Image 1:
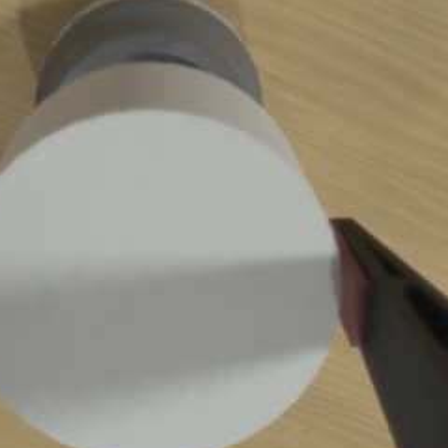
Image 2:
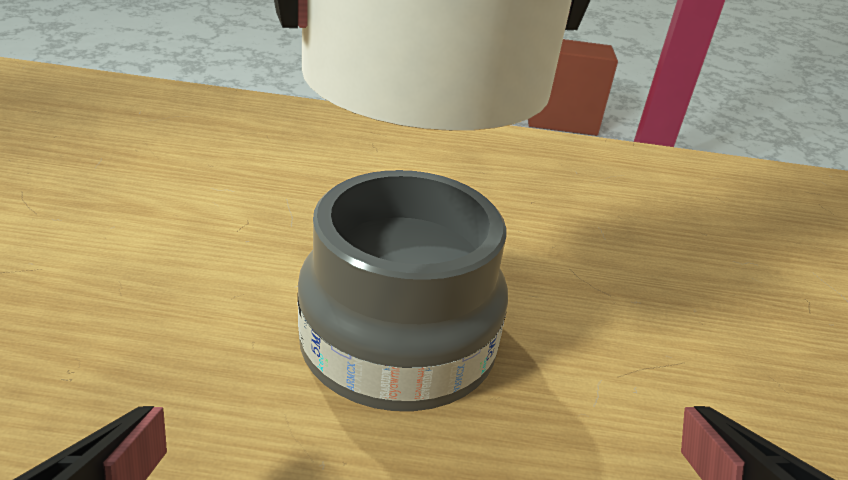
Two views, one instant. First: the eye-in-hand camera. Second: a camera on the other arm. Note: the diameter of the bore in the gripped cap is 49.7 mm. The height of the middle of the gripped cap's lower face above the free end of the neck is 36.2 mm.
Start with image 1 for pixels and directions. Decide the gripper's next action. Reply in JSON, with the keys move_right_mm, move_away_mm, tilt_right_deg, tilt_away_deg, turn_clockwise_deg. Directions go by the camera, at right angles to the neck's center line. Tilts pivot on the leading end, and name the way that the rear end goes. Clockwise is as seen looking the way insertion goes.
{"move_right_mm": 0.5, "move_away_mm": 0.1, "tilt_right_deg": 0, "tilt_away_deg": 0, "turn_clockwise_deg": 0}
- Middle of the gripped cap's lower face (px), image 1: [149, 212]
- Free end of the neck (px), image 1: [149, 140]
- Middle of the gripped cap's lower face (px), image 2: [427, 77]
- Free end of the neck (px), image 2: [411, 215]
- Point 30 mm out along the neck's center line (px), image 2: [422, 103]
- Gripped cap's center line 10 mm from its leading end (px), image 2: [432, 31]
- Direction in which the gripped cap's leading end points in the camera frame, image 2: [-0.10, 0.82, 0.57]
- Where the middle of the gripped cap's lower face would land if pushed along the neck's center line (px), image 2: [412, 215]
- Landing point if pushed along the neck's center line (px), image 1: [147, 140]
